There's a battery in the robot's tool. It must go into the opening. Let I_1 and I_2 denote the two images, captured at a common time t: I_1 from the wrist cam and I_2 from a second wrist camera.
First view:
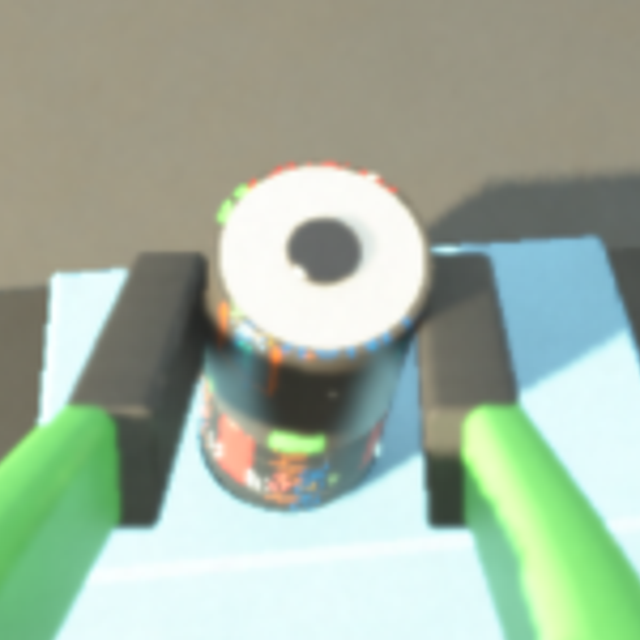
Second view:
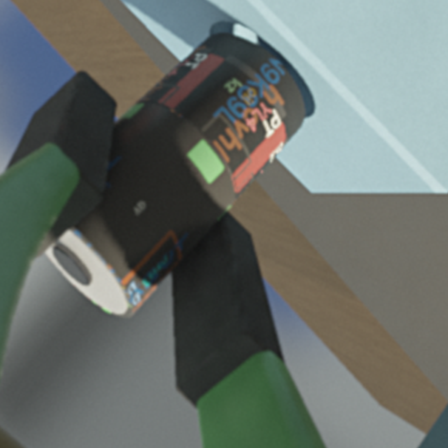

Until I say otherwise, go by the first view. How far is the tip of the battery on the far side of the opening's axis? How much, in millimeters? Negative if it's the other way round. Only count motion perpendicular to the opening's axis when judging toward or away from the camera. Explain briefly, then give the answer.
The first view: tip at [290, 424], opening at [290, 428]
The second view: tip at [251, 84], opening at [260, 71]
Let g be the gap along the axis, d the offset away from the first view's camera, and s the offset to the right in the first view
s ≈ 0.1 mm
In the first view it looks 0.5 mm out along the axis: 0.56 g + 0.83 d = 0.5
In the second view it looks 3.3 mm out along the axis: 0.93 g + 0.36 d - 0.08 s = 3.3
Solving: g = 4.5 mm, d = -2.4 mm
Answer: -2.4
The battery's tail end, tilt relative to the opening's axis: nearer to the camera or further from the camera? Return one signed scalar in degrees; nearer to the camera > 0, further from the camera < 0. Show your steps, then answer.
If it were straight, the battery would be seen about 34° from end-on
It's seen about 23° from end-on
Its tail end leans 34 - 23 = 11° nearer to the camera, so its tip points further from the camera
Answer: 11
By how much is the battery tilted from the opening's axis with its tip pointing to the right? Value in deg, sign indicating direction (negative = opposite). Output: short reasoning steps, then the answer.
Tip at [290, 424]
50 mm back along its center line: [323, 253]
If it were straight, that would be at [285, 183]
The difference has a component of 35.2 px to the right
At about 8.48 px/mm, that's 35.2 / 8.48 = 4.2 mm
Its tail end leans asin(4.2 / 50) = 5° that way, so its tip points to the left
Answer: -5
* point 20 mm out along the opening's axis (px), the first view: [288, 345]
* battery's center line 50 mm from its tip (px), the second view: [74, 262]
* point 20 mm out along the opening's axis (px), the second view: [196, 140]
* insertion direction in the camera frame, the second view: [0.67, -0.69, 0.28]
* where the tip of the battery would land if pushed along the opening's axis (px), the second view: [265, 69]
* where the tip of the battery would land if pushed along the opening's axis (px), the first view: [291, 442]
